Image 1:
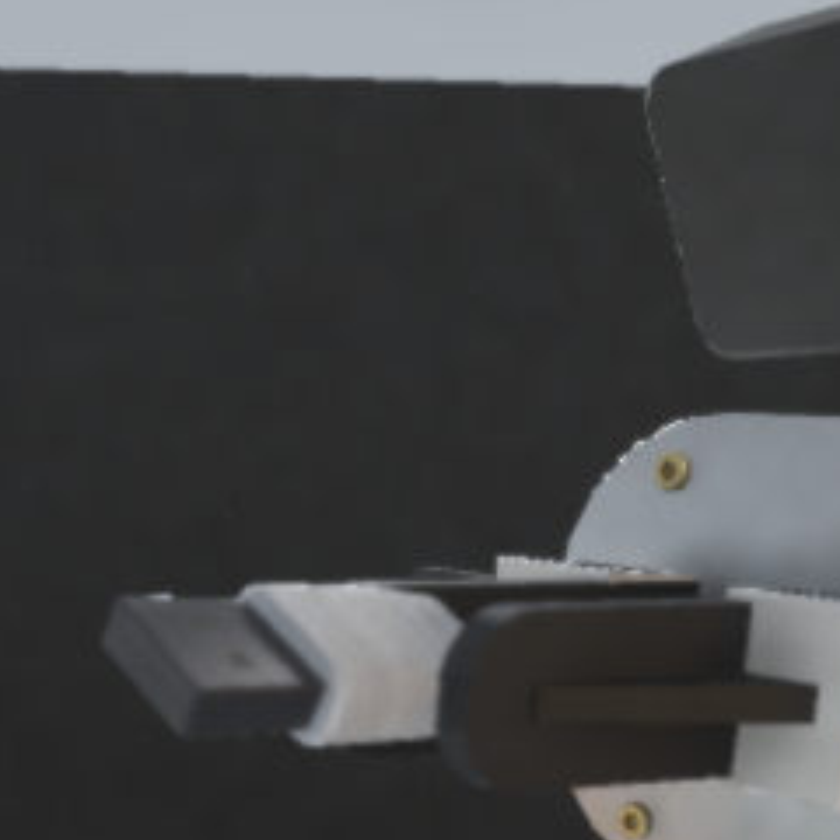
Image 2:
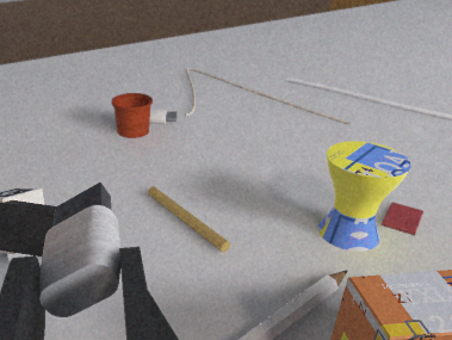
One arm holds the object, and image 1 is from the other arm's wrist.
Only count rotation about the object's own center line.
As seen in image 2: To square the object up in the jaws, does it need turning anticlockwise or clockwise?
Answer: Clockwise
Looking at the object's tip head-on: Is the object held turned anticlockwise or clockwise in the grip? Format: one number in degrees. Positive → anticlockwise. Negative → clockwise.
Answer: -27
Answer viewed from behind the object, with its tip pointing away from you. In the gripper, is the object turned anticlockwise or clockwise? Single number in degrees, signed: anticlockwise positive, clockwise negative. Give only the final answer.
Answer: 27
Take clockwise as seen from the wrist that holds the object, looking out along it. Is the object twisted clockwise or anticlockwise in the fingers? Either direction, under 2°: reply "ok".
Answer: Anticlockwise
